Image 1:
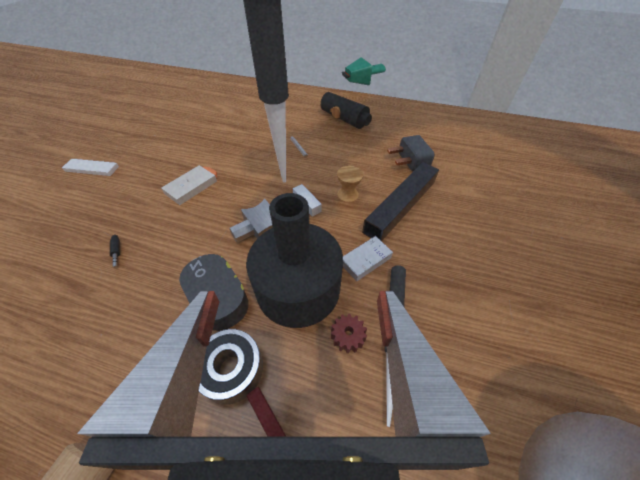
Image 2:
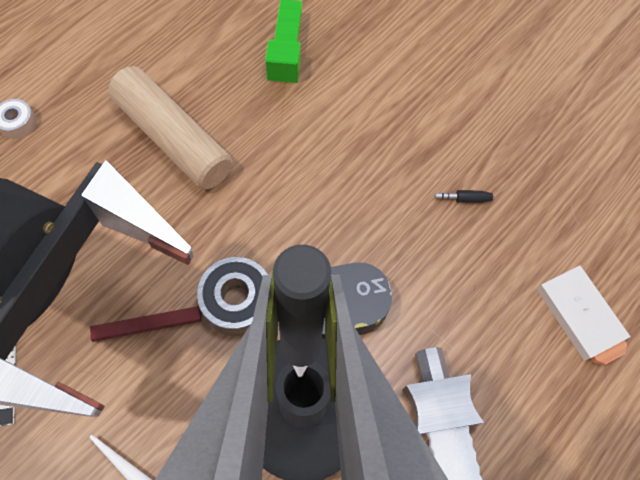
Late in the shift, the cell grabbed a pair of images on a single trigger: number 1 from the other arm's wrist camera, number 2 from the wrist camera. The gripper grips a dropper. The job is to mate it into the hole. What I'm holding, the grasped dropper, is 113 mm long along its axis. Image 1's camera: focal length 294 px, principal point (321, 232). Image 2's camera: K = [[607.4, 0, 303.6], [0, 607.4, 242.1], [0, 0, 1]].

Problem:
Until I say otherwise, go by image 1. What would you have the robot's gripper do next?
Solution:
It's lined up and straight, so push it straight in.

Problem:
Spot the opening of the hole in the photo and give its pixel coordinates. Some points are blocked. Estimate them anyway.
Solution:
(289, 206)

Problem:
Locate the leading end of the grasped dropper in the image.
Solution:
(284, 181)

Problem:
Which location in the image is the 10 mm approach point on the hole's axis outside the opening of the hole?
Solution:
(287, 193)

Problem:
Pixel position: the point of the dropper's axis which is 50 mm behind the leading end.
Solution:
(272, 80)

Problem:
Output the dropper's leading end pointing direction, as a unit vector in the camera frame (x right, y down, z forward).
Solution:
[0.00, 0.64, 0.77]

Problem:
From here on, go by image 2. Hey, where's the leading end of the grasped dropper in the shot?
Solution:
(300, 374)

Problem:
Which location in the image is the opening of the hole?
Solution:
(303, 386)

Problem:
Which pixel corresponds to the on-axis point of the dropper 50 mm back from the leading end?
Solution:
(300, 343)

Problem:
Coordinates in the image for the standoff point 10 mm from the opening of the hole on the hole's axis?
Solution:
(303, 382)

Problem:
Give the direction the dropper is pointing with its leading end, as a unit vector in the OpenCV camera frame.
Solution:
[-0.01, 0.39, 0.92]

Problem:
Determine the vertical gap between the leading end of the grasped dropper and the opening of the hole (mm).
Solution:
20.3 mm

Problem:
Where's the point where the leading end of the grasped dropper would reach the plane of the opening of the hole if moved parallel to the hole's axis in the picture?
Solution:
(300, 383)

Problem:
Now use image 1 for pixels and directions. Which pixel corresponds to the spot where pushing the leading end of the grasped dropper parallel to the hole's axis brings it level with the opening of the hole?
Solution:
(287, 208)
